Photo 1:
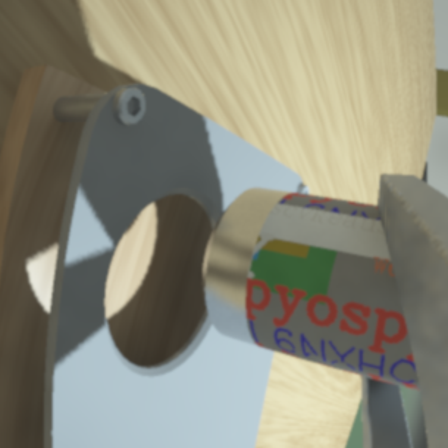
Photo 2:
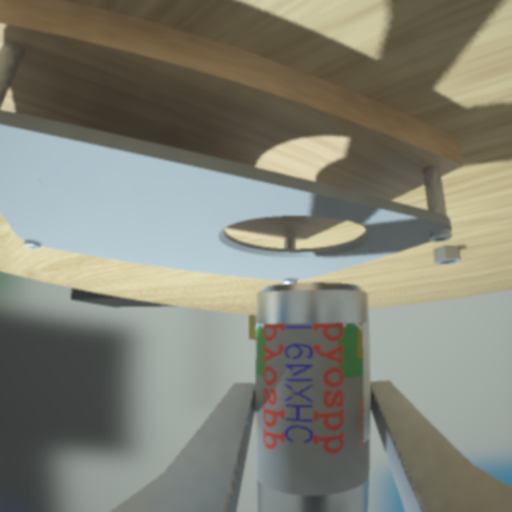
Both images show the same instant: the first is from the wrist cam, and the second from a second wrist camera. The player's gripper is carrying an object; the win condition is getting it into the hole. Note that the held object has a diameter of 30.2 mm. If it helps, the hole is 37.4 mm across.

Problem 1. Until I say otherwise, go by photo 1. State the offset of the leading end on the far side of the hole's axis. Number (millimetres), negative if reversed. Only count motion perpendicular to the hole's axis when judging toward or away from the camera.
2.7
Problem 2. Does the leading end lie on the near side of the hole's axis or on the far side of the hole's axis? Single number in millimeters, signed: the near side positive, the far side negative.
-2.7
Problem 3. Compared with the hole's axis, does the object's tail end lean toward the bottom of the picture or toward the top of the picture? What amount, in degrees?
Up, 1°
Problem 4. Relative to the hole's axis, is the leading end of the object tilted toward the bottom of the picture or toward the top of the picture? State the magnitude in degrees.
Down, 1°
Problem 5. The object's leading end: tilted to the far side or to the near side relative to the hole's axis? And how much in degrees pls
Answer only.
Near side, 1°
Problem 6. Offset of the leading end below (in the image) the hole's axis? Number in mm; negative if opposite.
-8.0
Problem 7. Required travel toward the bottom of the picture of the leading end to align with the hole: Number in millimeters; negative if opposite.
8.0
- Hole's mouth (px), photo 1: (175, 284)
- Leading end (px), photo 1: (239, 261)
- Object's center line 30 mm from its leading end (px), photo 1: (387, 294)
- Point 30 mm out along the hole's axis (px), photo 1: (309, 323)
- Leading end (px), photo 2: (312, 288)
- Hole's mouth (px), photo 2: (295, 240)
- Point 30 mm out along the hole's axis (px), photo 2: (294, 356)
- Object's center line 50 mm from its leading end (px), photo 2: (312, 465)
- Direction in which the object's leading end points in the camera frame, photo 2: [0.00, -0.94, 0.35]
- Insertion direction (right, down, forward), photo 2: [0.00, -0.93, 0.37]
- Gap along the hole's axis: 11.9 mm
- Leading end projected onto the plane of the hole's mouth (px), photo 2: (311, 247)
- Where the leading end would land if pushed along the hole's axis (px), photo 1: (192, 250)
